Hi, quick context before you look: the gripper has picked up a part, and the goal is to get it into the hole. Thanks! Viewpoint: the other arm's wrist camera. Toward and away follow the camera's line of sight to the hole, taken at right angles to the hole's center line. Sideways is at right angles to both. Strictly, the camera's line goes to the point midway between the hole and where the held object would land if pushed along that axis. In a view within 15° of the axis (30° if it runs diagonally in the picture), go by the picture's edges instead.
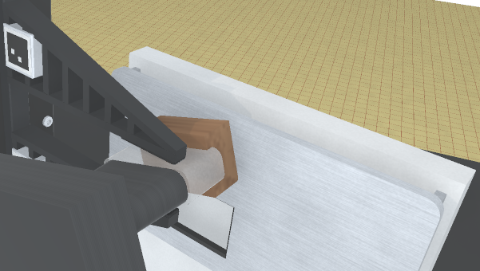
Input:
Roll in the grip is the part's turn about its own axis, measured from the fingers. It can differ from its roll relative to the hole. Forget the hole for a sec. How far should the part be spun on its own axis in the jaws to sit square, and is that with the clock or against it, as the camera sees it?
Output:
18.5 degrees with the clock

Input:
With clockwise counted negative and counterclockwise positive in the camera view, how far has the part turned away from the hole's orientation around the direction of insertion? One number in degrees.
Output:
+18.5°

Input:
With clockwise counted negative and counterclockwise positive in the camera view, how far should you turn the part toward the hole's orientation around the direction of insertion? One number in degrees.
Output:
-18.5°

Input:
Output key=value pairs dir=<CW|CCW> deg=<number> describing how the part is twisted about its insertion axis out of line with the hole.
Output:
dir=CCW deg=18.5

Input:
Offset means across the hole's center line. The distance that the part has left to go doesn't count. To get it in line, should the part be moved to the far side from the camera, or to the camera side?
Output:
To the far side from the camera, 24.9 mm.

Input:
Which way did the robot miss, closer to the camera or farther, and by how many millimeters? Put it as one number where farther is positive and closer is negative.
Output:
-24.9 mm

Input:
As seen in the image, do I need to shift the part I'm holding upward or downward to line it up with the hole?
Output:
downward

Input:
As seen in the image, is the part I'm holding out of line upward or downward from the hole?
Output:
upward

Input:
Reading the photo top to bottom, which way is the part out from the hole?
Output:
Toward the top
